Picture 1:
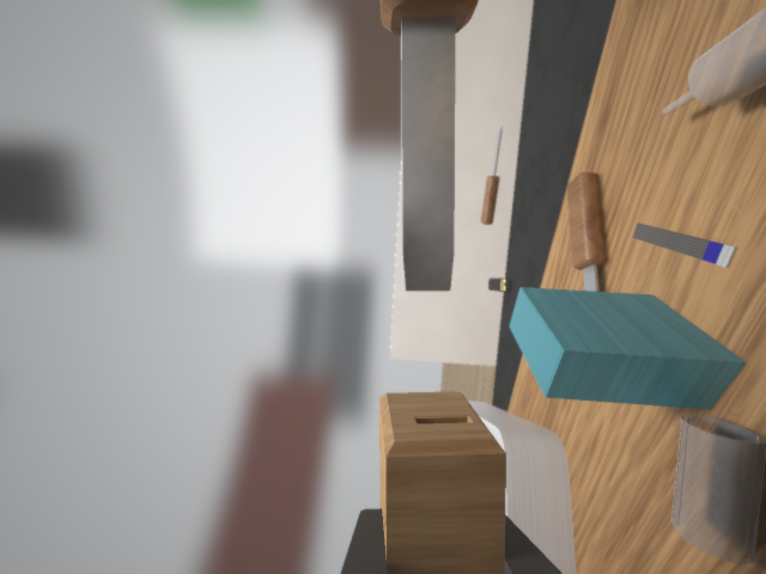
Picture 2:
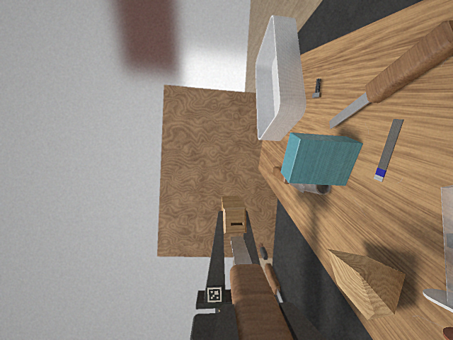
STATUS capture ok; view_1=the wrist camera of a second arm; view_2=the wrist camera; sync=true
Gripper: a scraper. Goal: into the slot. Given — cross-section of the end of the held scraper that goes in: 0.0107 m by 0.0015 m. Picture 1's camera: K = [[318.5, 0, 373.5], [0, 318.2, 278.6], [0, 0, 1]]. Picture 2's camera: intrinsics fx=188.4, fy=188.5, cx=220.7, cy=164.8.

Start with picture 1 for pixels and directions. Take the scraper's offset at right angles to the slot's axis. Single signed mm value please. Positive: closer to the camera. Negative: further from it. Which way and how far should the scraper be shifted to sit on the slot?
-2

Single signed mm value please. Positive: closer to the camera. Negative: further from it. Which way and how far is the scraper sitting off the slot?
2

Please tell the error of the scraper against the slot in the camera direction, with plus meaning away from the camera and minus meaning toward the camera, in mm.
-2 mm

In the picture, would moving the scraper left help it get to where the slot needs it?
No
